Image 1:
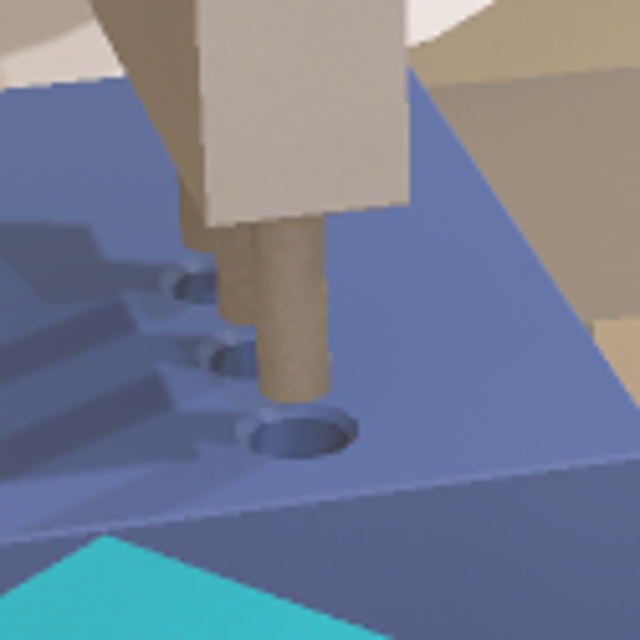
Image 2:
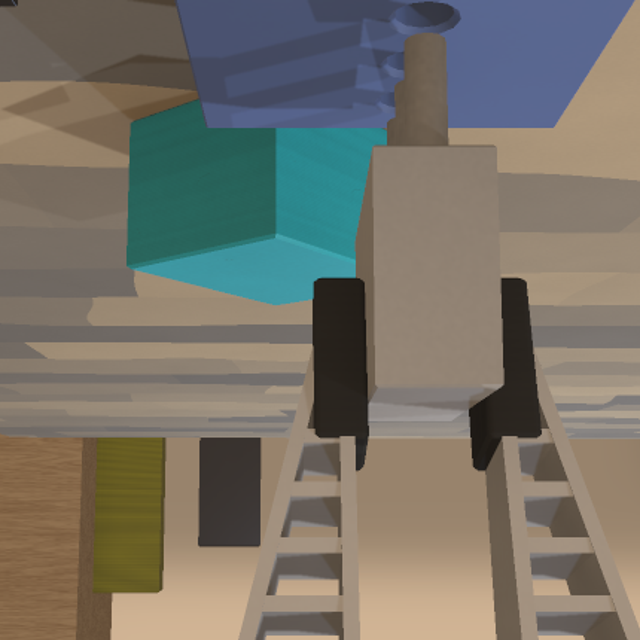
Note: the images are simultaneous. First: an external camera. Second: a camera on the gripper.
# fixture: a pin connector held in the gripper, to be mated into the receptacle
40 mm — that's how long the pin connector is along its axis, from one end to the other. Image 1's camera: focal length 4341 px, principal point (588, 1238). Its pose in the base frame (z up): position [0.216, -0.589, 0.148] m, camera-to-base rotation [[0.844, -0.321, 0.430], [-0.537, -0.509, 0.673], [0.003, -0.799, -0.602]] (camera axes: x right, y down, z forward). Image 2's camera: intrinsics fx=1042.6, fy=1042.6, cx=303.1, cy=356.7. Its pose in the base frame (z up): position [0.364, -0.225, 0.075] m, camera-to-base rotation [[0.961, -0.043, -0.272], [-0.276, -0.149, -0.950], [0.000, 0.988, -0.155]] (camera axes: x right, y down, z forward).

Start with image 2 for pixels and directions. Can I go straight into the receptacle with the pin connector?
Yes. It's lined up and straight, so slide it straight in.
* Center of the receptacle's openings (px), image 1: (256, 353)
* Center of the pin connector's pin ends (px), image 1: (253, 311)
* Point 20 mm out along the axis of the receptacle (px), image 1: (243, 68)
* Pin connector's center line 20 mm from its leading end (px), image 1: (240, 23)
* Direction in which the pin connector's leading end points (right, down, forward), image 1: [0.00, 0.80, 0.60]
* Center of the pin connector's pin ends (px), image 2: (413, 86)
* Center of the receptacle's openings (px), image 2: (413, 64)
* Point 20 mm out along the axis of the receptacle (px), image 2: (416, 219)
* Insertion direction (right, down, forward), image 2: [0.00, -0.99, 0.16]
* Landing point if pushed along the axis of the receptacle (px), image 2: (413, 63)
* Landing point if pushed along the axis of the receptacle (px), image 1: (255, 351)
